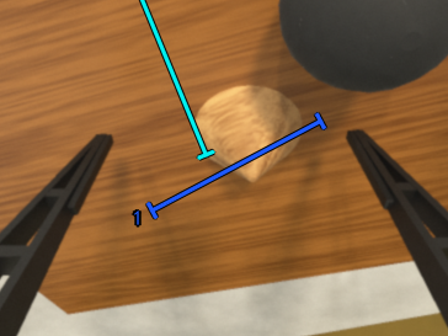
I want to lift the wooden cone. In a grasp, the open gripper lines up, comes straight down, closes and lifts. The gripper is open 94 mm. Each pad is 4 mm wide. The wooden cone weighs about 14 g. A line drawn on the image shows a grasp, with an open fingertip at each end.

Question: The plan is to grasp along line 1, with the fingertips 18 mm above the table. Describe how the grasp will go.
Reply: It slips out of the fingers as they lift.
